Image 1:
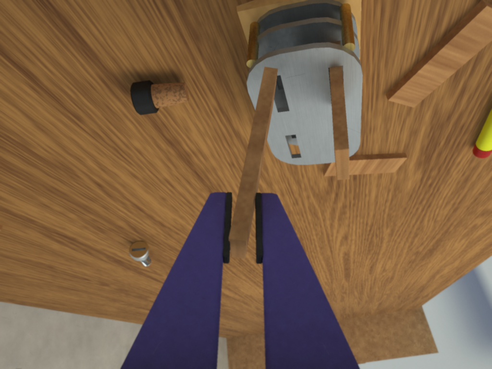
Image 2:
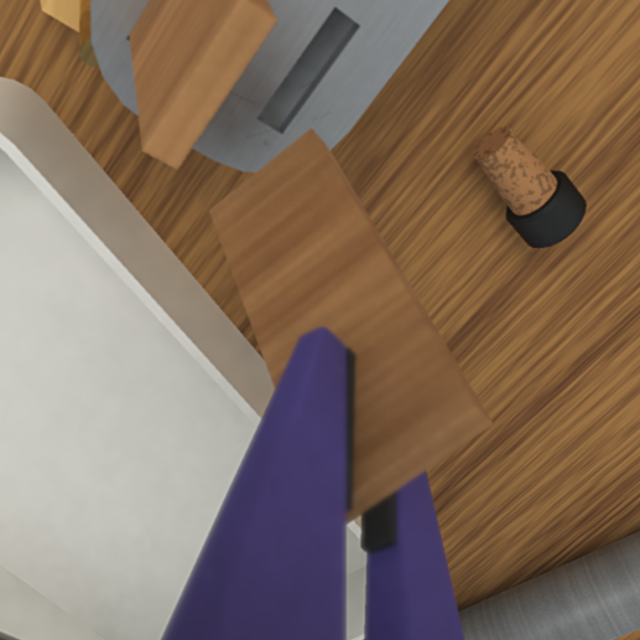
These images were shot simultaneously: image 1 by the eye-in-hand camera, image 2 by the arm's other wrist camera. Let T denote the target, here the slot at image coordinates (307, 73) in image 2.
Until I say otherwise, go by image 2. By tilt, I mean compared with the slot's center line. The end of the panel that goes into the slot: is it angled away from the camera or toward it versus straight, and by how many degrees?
Toward the camera, 6°
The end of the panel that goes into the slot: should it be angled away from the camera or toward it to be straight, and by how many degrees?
Away from the camera, 6°
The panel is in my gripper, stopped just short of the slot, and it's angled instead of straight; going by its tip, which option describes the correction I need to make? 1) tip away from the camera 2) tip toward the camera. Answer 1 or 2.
1
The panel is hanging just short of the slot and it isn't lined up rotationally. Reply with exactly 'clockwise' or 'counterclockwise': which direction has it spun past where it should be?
clockwise
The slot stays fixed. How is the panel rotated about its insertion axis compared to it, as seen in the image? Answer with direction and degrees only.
clockwise 17 degrees
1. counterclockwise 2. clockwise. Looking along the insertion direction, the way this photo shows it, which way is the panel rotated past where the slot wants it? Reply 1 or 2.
2
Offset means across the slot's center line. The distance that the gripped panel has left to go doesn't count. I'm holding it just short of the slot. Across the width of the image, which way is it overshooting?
To the left.
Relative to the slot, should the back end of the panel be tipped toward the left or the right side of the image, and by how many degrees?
Toward the left side, 4 degrees
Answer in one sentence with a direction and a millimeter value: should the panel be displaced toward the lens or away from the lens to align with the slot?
It should be displaced 10 mm toward the lens.
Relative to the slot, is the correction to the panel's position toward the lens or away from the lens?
Toward the lens
